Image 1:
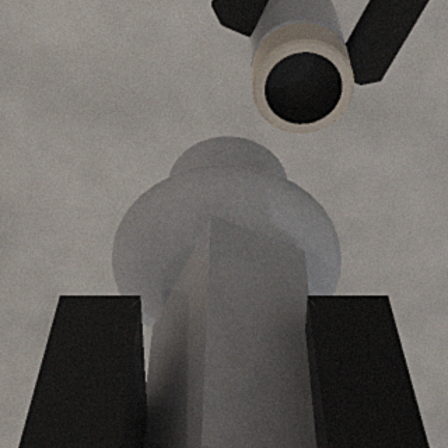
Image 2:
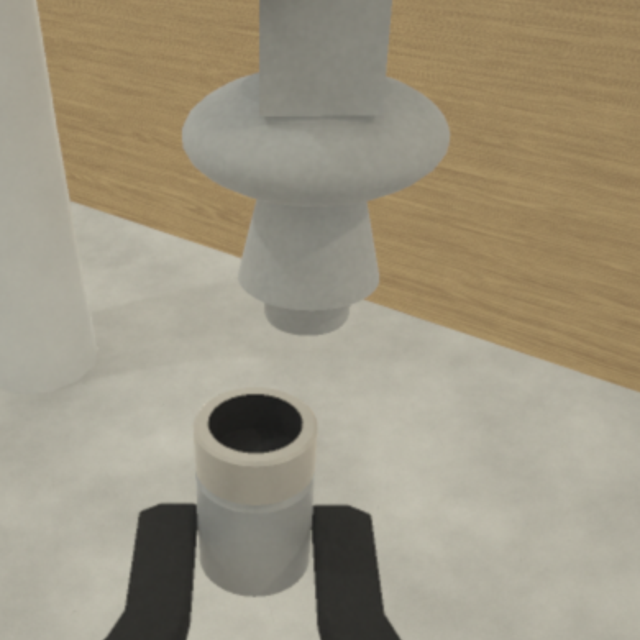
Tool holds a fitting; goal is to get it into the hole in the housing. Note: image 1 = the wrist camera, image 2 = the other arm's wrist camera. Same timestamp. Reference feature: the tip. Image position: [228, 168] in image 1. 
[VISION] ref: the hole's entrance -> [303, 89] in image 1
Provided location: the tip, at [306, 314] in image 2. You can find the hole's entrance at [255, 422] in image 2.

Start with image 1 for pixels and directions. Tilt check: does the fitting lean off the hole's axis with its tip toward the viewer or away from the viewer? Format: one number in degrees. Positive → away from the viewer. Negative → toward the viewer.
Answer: -2

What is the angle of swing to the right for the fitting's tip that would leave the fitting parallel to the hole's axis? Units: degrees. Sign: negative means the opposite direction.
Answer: -1

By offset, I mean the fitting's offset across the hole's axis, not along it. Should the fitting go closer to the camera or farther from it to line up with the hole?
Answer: Closer

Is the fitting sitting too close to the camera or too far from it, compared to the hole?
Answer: Too far

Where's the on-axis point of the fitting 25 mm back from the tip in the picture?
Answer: [226, 276]

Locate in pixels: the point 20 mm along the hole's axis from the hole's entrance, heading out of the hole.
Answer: [314, 157]

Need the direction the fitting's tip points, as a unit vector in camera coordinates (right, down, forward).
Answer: [0.01, -0.64, 0.77]

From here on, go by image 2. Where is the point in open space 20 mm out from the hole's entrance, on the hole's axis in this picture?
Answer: [256, 273]

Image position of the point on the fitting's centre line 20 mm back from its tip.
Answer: [313, 156]

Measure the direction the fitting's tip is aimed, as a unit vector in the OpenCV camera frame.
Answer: [0.02, 0.79, 0.61]

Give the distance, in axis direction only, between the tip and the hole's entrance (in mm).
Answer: 6.8

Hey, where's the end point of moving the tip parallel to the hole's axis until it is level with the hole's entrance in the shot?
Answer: [304, 360]

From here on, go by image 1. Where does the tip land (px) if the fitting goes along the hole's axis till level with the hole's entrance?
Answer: [228, 145]
